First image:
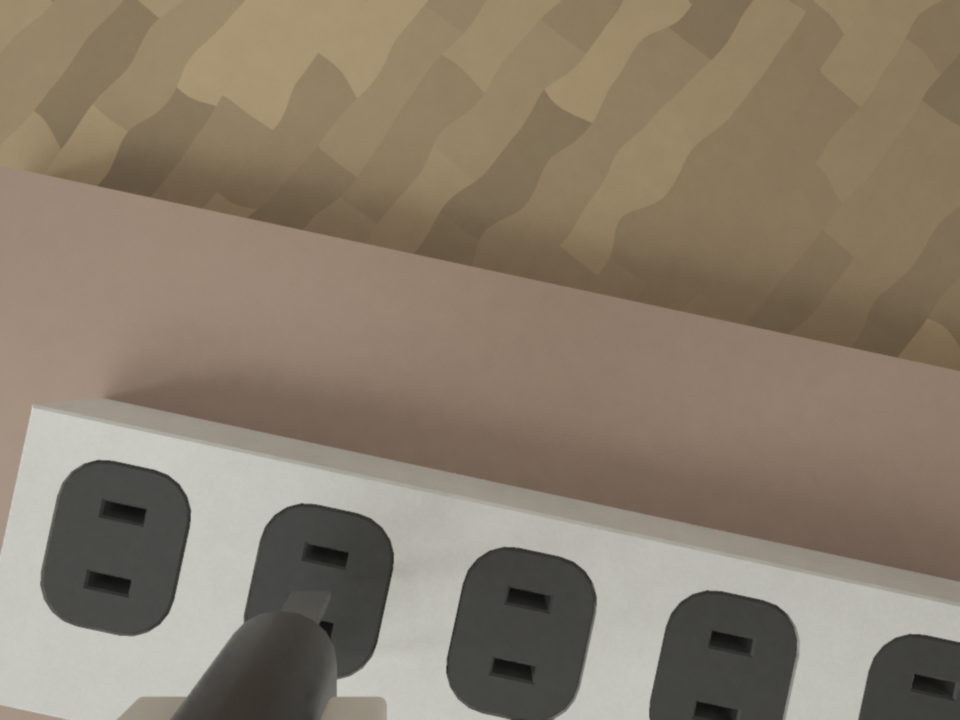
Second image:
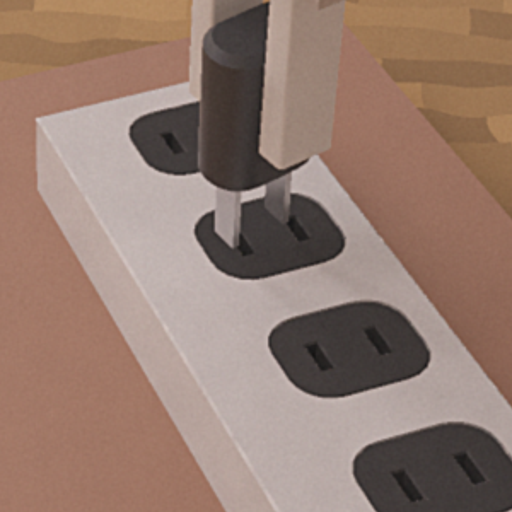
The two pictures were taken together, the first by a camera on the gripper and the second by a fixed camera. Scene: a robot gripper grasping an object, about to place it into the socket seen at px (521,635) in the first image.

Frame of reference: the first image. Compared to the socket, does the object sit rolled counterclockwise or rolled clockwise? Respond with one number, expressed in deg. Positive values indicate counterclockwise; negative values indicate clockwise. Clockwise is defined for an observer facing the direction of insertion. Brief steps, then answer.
Across its tip, its midline runs from [293, 632] to [331, 631]
Matched to the socket, that would run from [293, 628] to [330, 635]
So it's rolled about 12° counterclockwise
=> 12
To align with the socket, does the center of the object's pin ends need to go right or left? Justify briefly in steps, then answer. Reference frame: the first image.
Tip at [312, 631], socket at [521, 635]
Gap along the axis ≈ 4.7 mm
Pushed straight in, it lands at [319, 620]
Its miss has a component of 200.3 px left
Scale that way ≈ 5.7 px/mm
Offset = 200.3 / 5.7 = 35.1 mm
=> right
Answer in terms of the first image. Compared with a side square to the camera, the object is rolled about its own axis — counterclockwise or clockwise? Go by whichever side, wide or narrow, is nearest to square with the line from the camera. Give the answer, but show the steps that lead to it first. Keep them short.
Across its tip, its midline runs from [293, 632] to [331, 631]
Square to the camera, that would run from [294, 624] to [329, 639]
So it's rolled about 25° counterclockwise
=> counterclockwise
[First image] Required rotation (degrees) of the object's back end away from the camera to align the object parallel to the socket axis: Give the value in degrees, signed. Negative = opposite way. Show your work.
If it were straight, the object would be seen about 26° from end-on
It's seen about 27° from end-on
Its back end leans 27 - 26 = 1° away from the camera, so its tip points towards the camera
=> -1
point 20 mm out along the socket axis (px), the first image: [529, 693]
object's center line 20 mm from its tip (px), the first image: [280, 698]
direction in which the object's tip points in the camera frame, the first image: [-0.04, -0.05, 1.00]
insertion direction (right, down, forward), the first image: [0.00, 0.00, 1.00]
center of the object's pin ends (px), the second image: [251, 227]
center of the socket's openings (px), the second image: [348, 347]
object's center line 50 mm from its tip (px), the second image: [262, 40]
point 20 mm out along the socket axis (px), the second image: [357, 272]
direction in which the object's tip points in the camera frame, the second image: [0.07, 0.72, 0.69]
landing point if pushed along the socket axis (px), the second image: [250, 244]
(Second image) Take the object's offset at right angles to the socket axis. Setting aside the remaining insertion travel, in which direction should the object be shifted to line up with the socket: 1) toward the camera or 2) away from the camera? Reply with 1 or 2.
1
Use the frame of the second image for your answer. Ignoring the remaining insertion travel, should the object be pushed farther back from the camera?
No.
